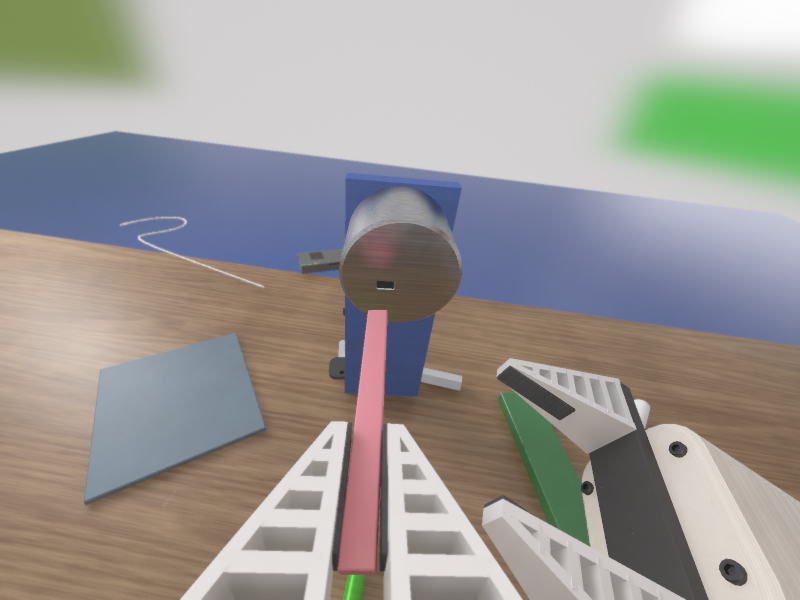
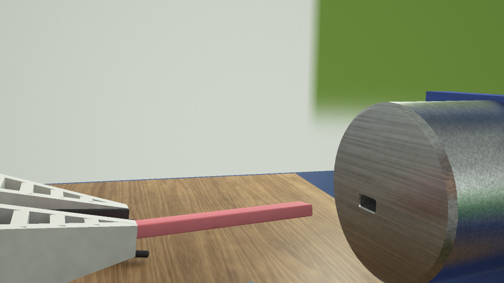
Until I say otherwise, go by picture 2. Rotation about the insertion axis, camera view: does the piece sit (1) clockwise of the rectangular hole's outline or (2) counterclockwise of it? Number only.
2
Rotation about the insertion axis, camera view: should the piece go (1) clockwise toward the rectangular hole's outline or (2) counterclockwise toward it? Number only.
1
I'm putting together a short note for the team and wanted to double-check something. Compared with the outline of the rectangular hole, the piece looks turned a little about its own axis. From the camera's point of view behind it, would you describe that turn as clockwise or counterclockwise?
Counterclockwise
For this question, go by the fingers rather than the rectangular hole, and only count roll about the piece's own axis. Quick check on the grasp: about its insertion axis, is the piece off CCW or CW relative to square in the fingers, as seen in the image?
CCW
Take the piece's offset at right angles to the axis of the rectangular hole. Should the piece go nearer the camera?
Yes
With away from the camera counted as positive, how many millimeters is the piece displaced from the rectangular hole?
3 mm
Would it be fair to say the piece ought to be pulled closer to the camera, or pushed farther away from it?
pulled
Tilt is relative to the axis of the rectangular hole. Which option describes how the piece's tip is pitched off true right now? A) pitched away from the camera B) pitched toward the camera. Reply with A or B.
B
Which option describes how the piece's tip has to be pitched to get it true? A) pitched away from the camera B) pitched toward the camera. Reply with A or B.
A
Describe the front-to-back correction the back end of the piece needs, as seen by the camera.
Leaning toward the camera
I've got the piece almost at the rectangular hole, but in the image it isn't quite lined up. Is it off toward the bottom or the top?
top
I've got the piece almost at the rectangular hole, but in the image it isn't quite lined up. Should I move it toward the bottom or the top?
bottom
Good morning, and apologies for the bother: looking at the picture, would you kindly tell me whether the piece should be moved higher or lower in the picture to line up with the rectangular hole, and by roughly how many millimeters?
Lower, by 1 mm
